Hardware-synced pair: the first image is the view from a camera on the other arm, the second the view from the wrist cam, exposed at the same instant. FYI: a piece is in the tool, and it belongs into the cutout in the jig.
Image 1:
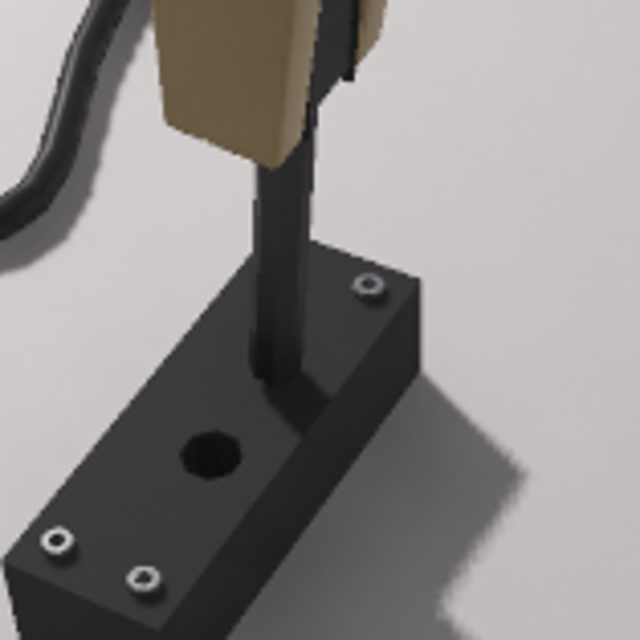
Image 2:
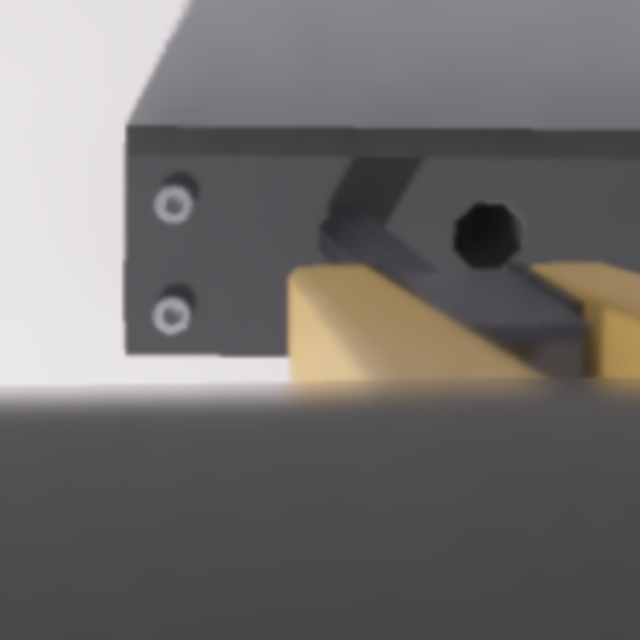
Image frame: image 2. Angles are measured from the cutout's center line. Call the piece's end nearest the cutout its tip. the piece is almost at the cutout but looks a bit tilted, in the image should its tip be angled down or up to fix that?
its tip should be angled up.
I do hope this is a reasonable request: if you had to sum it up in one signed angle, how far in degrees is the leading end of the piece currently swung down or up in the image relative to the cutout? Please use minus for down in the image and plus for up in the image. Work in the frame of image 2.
-6°
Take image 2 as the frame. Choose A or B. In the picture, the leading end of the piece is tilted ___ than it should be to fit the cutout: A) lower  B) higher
A
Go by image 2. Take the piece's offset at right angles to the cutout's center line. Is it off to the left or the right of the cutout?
left
